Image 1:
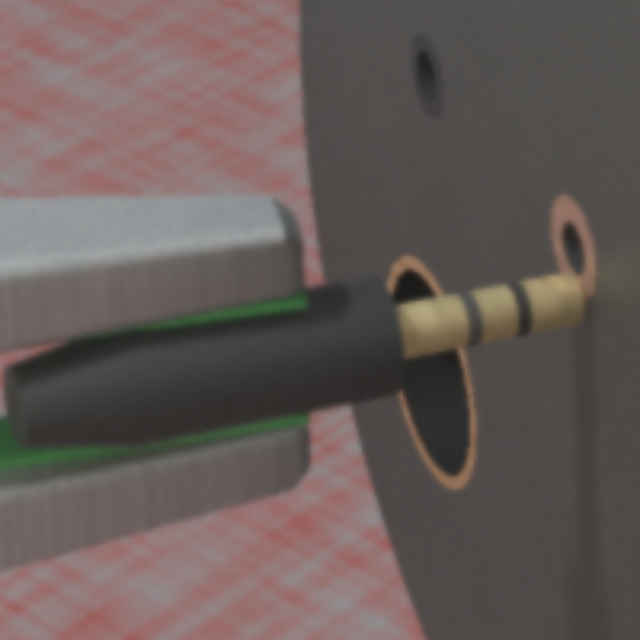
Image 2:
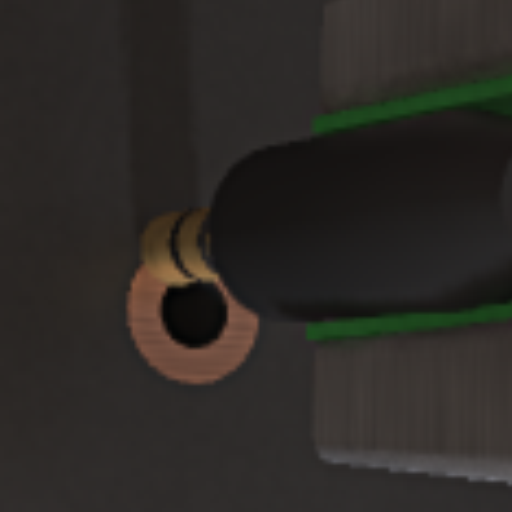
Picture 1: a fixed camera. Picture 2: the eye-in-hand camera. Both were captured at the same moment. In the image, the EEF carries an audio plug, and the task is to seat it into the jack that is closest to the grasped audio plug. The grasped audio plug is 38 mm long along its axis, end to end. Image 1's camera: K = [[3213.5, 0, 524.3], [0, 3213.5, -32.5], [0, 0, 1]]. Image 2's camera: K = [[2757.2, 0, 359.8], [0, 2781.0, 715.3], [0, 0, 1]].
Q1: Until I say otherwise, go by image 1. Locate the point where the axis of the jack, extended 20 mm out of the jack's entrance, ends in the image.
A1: (289, 313)
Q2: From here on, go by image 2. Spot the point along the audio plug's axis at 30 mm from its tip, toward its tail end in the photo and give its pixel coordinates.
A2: (454, 212)
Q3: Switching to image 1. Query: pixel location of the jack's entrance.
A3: (574, 247)
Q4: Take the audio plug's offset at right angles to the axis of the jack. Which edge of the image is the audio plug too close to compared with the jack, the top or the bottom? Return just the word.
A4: bottom
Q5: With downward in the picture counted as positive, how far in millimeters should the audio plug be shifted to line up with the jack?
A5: -3.3 mm
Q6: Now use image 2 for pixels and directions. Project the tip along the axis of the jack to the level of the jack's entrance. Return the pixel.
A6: (168, 249)
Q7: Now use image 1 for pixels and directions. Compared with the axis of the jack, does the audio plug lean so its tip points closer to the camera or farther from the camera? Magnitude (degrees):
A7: farther, 1 degree
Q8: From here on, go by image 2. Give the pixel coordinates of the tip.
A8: (169, 249)
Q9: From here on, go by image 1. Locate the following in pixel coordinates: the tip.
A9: (579, 297)
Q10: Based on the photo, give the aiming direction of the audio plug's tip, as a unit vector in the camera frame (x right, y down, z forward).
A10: [0.92, -0.14, 0.37]
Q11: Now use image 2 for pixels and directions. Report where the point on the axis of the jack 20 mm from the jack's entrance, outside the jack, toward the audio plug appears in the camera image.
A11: (370, 278)
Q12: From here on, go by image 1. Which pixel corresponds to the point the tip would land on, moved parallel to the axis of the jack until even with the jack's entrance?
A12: (582, 296)
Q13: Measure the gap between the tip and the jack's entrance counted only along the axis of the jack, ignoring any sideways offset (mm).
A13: 0.2 mm
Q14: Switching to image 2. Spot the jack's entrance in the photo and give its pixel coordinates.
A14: (193, 311)
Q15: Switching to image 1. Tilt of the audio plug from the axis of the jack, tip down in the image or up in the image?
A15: down
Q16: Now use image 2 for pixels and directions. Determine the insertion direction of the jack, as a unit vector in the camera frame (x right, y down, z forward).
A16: [-0.44, -0.06, 0.90]
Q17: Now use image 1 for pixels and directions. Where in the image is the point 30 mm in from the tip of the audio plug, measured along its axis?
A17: (145, 381)
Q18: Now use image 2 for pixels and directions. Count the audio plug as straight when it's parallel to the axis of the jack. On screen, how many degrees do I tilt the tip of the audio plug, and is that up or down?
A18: 2°, down
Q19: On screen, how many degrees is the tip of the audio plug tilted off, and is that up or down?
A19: 2°, up
